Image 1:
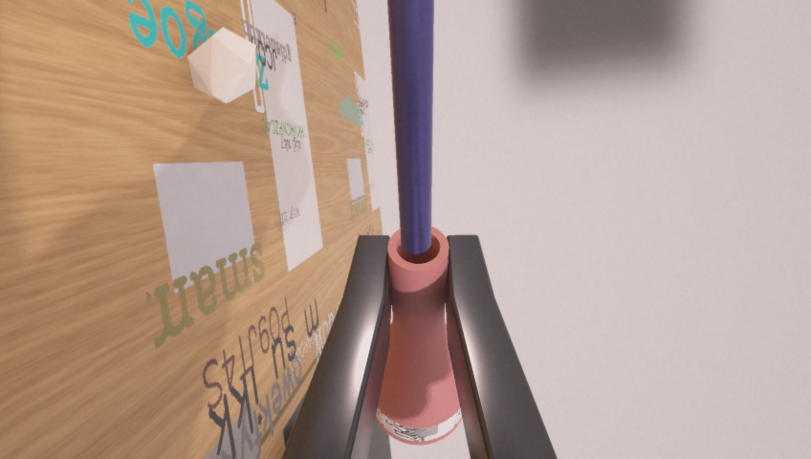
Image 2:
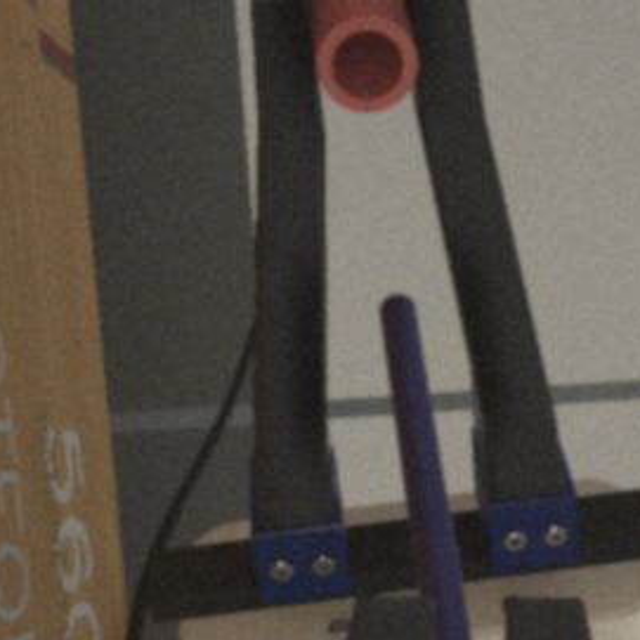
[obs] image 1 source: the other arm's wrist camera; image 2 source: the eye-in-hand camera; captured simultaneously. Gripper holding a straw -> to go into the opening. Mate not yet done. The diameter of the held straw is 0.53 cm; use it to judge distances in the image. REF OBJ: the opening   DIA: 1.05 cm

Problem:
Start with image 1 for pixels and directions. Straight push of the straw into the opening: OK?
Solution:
Not yet. Shift the straw 22.4 mm farther from the camera. Then push it straight in.
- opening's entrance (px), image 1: (418, 246)
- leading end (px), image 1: (416, 242)
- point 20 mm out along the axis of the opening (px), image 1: (418, 186)
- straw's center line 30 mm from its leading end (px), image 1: (412, 93)
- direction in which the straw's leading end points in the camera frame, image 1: [0.02, 0.65, 0.76]
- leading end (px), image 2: (397, 309)
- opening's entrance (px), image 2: (367, 65)
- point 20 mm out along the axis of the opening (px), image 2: (380, 136)
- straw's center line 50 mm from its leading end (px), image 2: (437, 565)
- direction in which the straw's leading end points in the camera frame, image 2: [-0.13, -0.74, 0.66]
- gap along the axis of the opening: 28.2 mm
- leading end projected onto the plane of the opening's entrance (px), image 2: (379, 201)
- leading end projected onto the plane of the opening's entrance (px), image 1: (416, 327)
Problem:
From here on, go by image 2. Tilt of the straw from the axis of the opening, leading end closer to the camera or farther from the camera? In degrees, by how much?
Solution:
0°
